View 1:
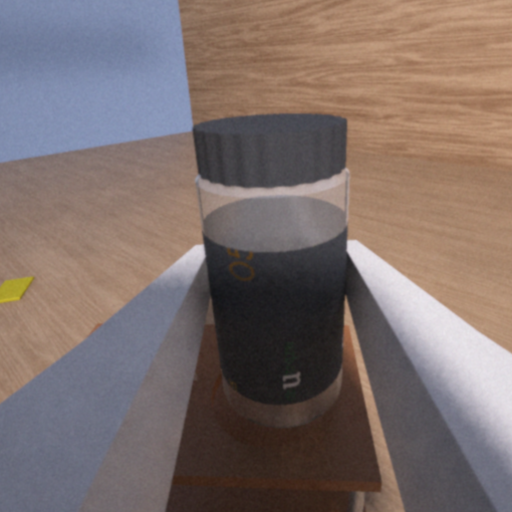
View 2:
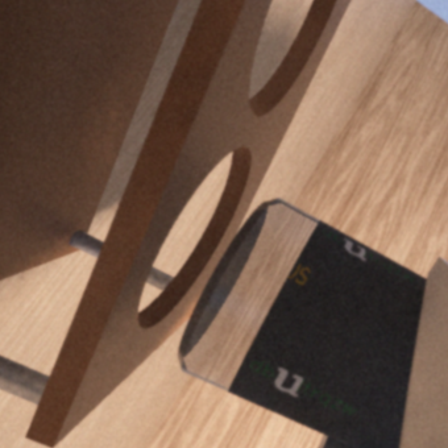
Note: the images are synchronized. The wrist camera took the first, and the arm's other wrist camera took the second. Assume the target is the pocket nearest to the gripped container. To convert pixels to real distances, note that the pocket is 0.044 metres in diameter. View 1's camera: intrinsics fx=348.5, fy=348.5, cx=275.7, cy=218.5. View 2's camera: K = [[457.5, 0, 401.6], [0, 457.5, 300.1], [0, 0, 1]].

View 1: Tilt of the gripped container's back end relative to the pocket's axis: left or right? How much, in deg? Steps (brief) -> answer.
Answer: Leading end at (282, 377)
50 mm back along its center line: (276, 256)
If it were straight, that would be at (278, 256)
The difference has a component of 2.3 px left
At about 3.23 px/mm, that's 2.3 / 3.23 = 0.7 mm
Its back end leans asin(0.7 / 50) = 1° that way, so its leading end points right
Final answer: left, 1°
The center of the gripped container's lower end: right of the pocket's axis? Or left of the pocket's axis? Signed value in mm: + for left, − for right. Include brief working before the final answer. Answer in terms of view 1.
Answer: Leading end at (282, 377), pocket at (269, 390)
Gap along the axis ≈ 8.7 mm
Pushed straight in, it lands at (282, 394)
Its miss has a component of 12.8 px right
Scale that way ≈ 2.65 px/mm
Offset = 12.8 / 2.65 = 4.8 mm
Final answer: -4.8
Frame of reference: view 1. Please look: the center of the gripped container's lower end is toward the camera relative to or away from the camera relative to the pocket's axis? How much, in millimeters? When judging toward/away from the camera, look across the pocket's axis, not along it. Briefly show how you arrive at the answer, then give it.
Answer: View 1: leading end at (282, 377), pocket at (269, 390)
View 2: leading end at (226, 279), pocket at (200, 238)
Let g be the gap along the axis, d the offset away from view 1's camera, and s the offset to the right in view 1
s ≈ 4.8 mm
In view 1 it looks 4.0 mm out along the axis: 0.66 g + 0.75 d - 0.02 s = 4.0
In view 2 it looks 8.6 mm out along the axis: 0.98 g + 0.19 d + 0.09 s = 8.6
Solving: g = 8.8 mm, d = -2.3 mm
Final answer: toward, 2.3 mm
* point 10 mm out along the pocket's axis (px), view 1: (268, 370)
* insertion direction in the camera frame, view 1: [0.03, 0.92, 0.39]
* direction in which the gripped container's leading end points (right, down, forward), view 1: [0.04, 0.92, 0.38]
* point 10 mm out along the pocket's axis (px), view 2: (243, 261)
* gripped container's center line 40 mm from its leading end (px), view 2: (384, 358)
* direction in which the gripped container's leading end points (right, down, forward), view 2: [-0.86, -0.46, -0.21]
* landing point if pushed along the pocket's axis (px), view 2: (188, 259)
